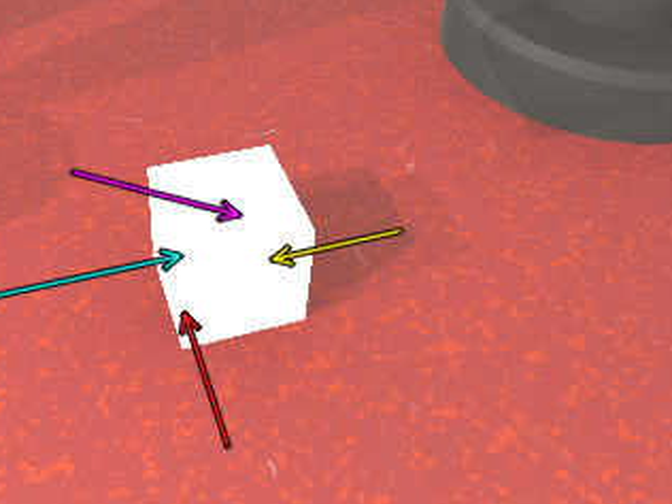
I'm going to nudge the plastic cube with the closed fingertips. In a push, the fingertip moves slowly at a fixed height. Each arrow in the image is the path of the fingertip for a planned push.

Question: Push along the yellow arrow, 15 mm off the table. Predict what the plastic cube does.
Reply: It slides, and turns clockwise by about 35° (seen from above).
